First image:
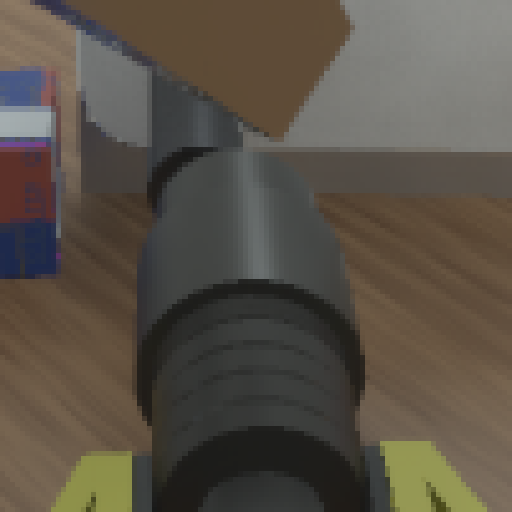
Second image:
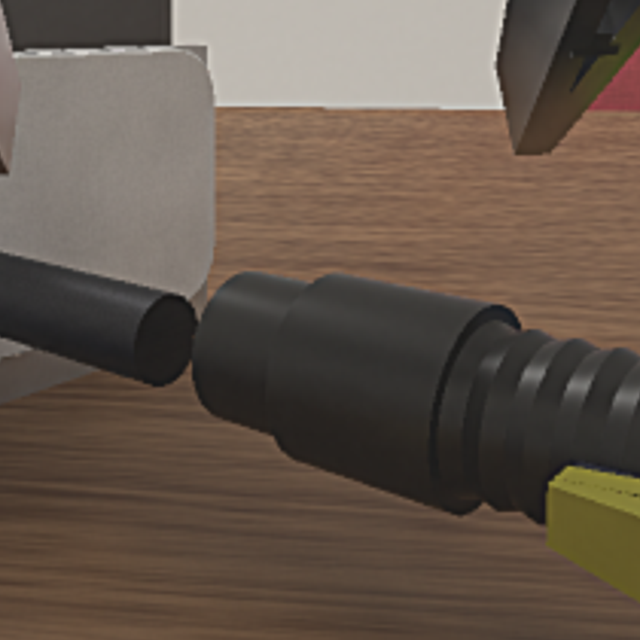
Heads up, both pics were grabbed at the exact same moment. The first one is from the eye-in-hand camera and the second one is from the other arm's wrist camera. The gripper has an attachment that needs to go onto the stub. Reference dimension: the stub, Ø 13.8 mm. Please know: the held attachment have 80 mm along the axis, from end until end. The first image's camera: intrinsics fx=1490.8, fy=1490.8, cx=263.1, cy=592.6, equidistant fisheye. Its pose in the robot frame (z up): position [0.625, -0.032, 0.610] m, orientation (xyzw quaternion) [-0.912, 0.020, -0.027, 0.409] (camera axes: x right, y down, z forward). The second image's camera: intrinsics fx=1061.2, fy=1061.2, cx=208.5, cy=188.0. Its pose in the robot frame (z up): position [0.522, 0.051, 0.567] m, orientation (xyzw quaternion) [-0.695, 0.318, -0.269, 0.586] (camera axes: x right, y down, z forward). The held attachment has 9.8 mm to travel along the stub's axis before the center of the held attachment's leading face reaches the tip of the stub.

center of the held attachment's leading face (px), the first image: [236, 222]
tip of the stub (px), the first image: [198, 191]
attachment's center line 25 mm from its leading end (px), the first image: [245, 321]
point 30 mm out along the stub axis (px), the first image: [203, 302]
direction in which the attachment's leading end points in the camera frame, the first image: [-0.05, -0.66, 0.74]
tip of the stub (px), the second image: [167, 340]
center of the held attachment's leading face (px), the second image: [240, 344]
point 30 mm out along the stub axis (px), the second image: [339, 388]
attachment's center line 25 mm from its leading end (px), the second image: [391, 385]
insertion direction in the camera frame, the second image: [-0.76, -0.11, 0.64]
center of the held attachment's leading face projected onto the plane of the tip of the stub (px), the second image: [189, 331]
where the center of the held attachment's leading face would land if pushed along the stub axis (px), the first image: [233, 189]

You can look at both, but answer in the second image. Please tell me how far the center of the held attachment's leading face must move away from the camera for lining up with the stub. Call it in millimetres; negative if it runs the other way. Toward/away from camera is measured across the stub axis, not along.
-4.3

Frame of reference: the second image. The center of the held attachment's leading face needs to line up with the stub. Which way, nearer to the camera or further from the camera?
nearer

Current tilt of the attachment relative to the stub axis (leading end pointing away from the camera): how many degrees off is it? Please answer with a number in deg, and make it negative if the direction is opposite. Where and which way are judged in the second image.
0

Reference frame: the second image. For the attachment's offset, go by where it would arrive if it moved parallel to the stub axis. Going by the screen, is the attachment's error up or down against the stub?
The error is up on the screen.
